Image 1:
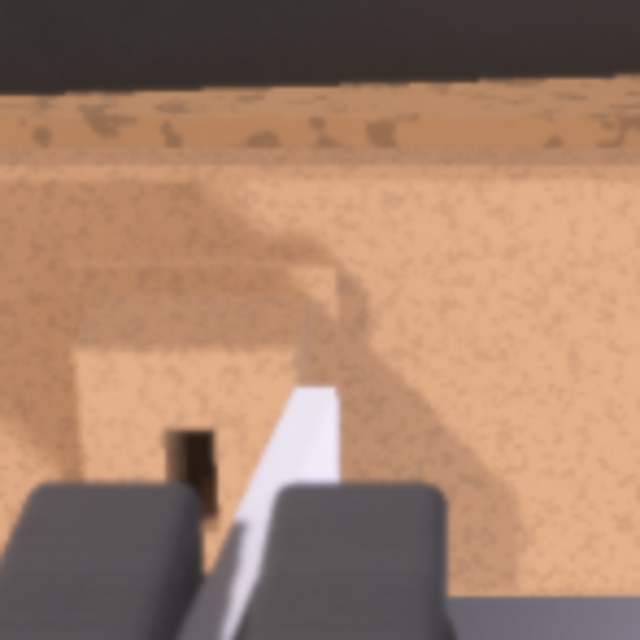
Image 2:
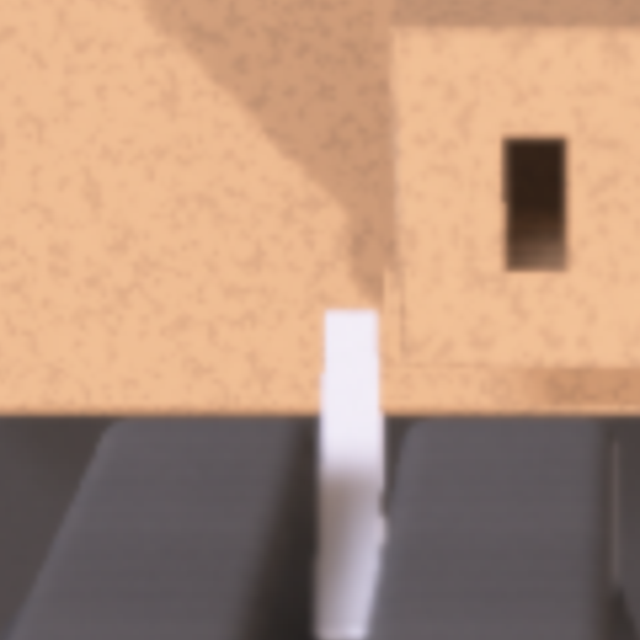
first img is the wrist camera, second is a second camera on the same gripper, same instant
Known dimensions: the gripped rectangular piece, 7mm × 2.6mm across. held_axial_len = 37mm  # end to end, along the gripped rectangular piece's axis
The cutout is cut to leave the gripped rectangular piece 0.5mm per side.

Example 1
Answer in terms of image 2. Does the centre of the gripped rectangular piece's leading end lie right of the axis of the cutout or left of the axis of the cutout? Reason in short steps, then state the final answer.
Tip at (353, 370), cutout at (535, 204)
Gap along the axis ≈ 8.0 mm
Pushed straight in, it lands at (367, 317)
Its miss has a component of 143.4 px left
Scale that way ≈ 17.84 px/mm
Offset = 143.4 / 17.84 = 8.0 mm
Answer: Left
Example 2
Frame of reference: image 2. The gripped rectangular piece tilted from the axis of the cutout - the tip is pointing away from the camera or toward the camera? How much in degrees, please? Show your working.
If it were straight, the gripped rectangular piece would be seen about 23° from end-on
It's seen about 22° from end-on
Its back end leans 23 - 22 = 1° toward the camera, so its tip points away from the camera
Answer: Away, 1 degree
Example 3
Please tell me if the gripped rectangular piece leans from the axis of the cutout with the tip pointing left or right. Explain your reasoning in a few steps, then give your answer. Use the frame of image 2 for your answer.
Tip at (353, 370)
30 mm back along its center line: (353, 630)
If it were straight, that would be at (285, 633)
The difference has a component of 66.2 px right
At about 23.03 px/mm, that's 66.2 / 23.03 = 2.9 mm
Its back end leans asin(2.9 / 30) = 6° that way, so its tip points left
Answer: Left
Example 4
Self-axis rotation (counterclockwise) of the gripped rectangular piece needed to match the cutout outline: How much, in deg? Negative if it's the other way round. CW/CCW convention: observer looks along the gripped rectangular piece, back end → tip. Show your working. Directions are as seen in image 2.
Across its tip, its midline runs from (329, 371) to (378, 370)
Matched to the cutout, that would run from (329, 371) to (378, 370)
So it's rolled about 0°
Answer: 0
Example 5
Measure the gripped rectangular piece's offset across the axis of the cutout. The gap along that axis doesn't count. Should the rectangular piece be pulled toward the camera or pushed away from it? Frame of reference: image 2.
pulled
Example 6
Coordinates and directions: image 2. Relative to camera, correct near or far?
Near
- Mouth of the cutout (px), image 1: (191, 481)
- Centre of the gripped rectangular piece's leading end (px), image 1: (318, 436)
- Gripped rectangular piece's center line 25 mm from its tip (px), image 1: (246, 607)
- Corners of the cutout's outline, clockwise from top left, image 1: (163, 428), (214, 428), (220, 532), (169, 532)
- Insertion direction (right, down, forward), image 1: [0.00, -0.42, 0.91]
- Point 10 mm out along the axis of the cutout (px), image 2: (528, 266)
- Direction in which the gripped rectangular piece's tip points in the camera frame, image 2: [-0.10, -0.42, 0.90]
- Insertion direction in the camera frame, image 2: [0.00, -0.42, 0.91]
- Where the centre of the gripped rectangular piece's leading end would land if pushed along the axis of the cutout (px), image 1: (325, 392)
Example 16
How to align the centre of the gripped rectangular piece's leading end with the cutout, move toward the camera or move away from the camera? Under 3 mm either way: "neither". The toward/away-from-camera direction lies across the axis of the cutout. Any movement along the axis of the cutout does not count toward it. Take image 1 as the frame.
Away
